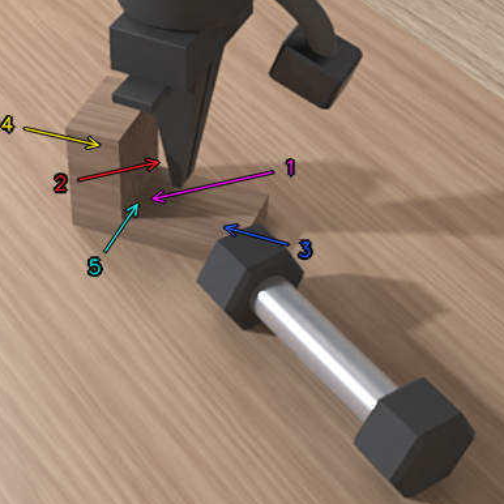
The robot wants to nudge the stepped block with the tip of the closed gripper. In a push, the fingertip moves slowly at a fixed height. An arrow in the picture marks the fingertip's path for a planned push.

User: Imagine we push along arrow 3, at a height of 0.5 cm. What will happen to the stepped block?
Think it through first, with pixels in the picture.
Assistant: The push goes from (287, 244) to (225, 227).
In the picture, it goes mostly left.
The center of mass is at (139, 175). Projected to the push's height, it's at (140, 203).
The push's line passes through the center of mass.
Pushing left, through the center of mass, slides it with almost no turn.
Answer: It slides along with almost no turn.
